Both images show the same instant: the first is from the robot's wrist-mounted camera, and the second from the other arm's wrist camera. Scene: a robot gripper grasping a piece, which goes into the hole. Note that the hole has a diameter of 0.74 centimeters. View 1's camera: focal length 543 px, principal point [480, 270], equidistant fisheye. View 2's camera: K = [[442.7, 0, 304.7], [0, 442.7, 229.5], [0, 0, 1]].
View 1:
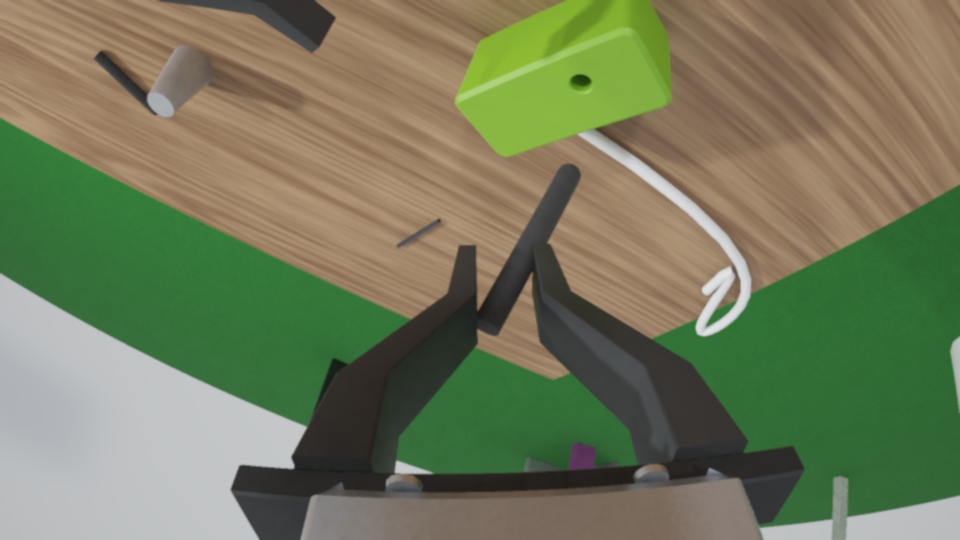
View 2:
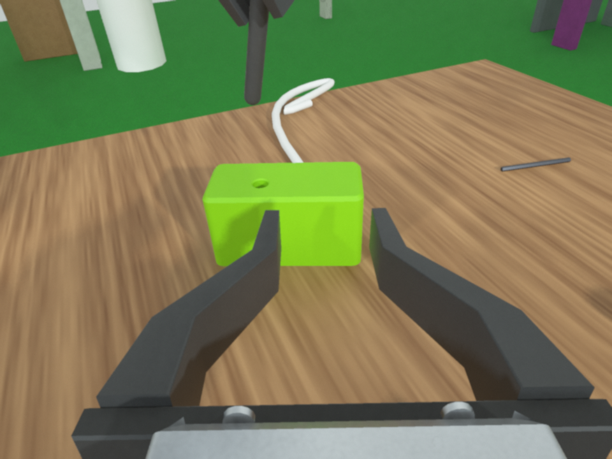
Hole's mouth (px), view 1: [581, 84]
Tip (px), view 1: [573, 167]
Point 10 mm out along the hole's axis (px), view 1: [578, 102]
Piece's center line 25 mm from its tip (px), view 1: [539, 230]
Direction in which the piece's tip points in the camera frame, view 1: [0.45, -0.76, 0.46]
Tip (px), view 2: [251, 103]
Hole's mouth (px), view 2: [260, 183]
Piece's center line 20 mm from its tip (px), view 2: [255, 57]
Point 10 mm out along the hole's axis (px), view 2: [258, 164]
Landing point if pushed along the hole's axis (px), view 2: [261, 180]
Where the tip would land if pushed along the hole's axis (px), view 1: [585, 90]

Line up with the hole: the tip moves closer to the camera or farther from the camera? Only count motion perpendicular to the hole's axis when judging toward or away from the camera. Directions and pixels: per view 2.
Closer

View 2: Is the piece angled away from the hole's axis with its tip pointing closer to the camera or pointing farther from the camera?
Farther
